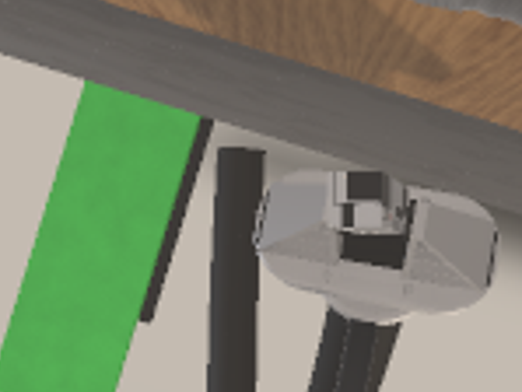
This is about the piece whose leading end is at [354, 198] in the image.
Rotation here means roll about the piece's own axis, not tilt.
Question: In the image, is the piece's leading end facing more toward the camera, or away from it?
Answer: Toward
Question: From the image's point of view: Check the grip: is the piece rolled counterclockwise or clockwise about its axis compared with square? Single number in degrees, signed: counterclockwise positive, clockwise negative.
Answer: +10
